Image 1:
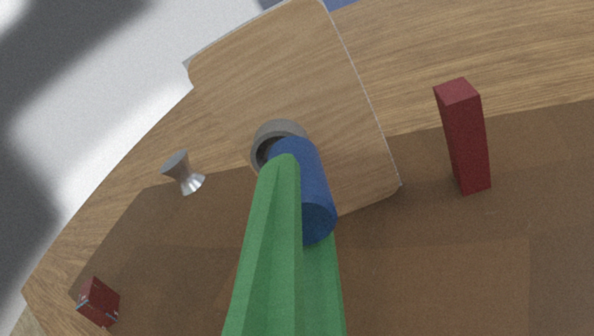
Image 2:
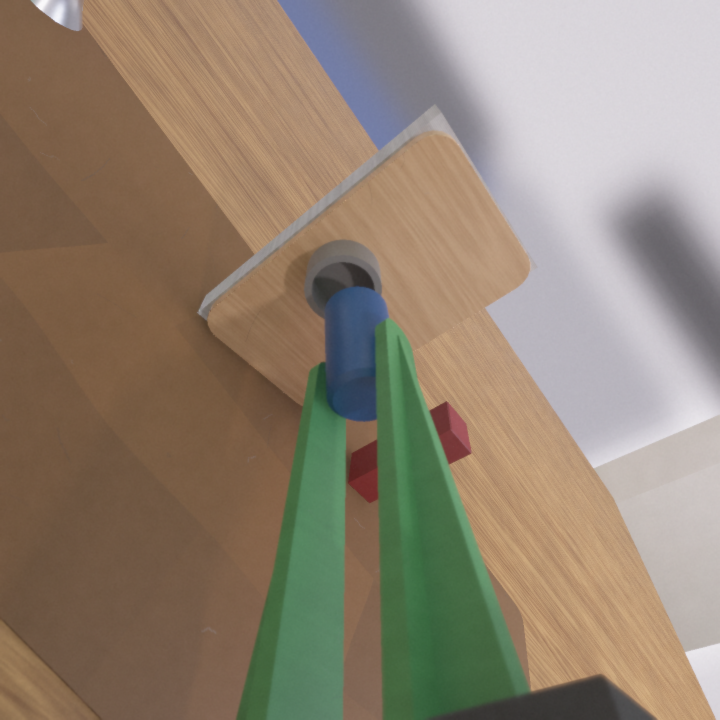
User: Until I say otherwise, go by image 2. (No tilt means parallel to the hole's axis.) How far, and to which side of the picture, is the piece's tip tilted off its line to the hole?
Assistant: 3.4° to the left
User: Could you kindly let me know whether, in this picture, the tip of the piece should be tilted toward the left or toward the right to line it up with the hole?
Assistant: The tip should be tilted toward the right.
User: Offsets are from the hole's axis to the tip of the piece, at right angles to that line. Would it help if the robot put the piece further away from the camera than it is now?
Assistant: No
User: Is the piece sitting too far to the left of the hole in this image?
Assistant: No
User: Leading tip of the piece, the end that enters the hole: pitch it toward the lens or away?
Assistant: Away
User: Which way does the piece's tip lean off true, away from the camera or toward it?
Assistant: Toward
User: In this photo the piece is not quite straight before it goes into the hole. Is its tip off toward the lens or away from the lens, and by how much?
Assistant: Toward the lens, 4.0°
